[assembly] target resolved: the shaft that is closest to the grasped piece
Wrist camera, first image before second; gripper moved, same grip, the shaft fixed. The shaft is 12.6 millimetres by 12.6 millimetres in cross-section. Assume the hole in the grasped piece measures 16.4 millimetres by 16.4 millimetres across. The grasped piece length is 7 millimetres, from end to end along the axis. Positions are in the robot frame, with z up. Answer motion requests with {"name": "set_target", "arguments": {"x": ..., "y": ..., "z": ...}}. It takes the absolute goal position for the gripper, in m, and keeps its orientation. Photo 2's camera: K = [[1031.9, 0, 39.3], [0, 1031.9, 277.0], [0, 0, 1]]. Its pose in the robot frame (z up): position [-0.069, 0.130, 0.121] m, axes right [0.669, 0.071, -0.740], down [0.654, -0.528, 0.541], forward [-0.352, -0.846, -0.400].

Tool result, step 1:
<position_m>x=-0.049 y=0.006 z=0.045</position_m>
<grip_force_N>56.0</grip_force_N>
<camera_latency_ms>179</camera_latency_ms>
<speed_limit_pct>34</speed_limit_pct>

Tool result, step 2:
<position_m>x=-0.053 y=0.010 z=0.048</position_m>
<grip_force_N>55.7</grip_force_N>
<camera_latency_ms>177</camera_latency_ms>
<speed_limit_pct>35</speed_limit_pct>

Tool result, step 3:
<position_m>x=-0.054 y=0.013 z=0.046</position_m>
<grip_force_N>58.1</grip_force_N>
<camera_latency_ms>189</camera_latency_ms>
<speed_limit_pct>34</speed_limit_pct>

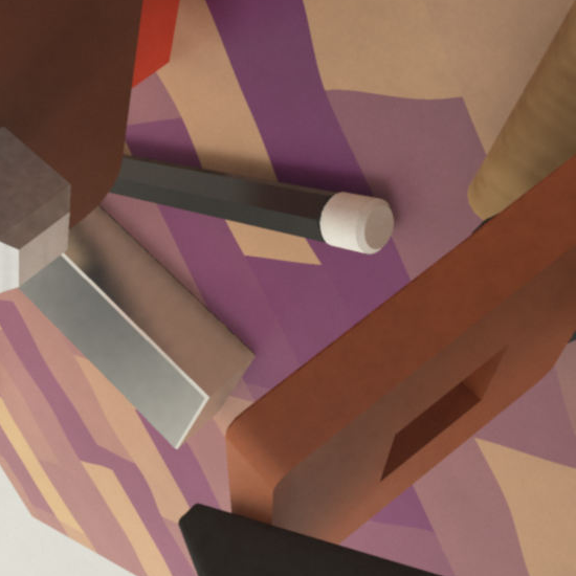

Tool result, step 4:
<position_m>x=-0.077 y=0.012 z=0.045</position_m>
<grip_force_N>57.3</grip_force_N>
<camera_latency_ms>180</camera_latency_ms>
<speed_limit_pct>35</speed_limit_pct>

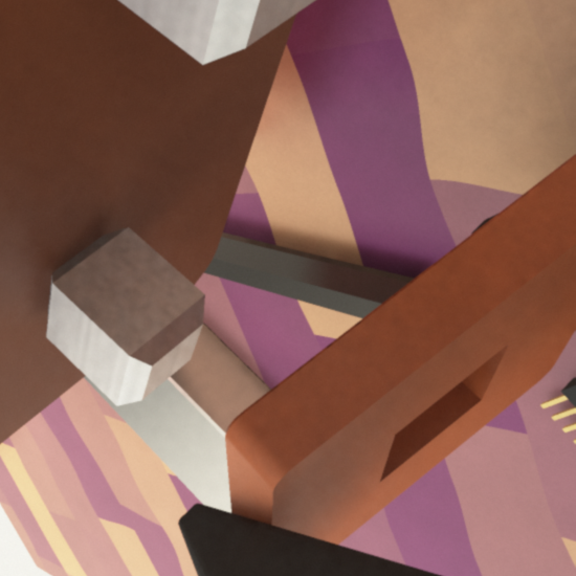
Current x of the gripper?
-0.077 m
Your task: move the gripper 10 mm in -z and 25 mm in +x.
{"name": "set_target", "arguments": {"x": -0.052, "y": 0.012, "z": 0.035}}
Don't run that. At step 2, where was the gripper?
x=-0.053 y=0.010 z=0.048
